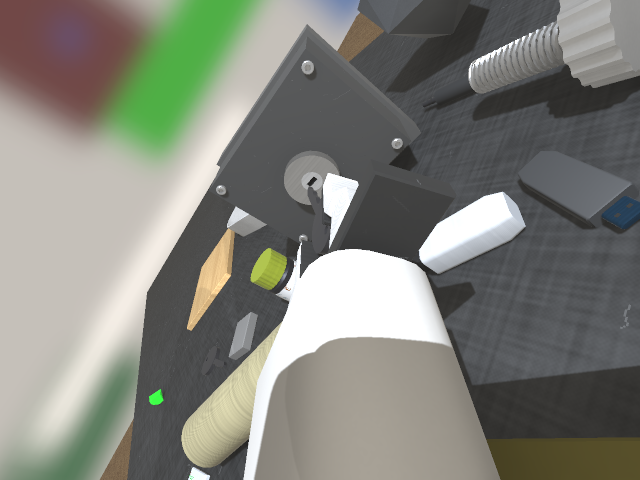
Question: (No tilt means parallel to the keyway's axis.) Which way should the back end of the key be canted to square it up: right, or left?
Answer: It should be canted left.
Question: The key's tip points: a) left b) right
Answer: a
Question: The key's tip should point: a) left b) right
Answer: b
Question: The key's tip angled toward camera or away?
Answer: away
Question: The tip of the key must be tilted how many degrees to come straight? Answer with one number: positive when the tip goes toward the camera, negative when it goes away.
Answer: +11°
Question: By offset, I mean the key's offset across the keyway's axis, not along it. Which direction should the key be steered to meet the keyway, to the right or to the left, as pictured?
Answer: It should be steered to the right.
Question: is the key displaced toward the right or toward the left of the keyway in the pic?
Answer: toward the left
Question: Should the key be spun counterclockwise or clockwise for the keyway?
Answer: Clockwise
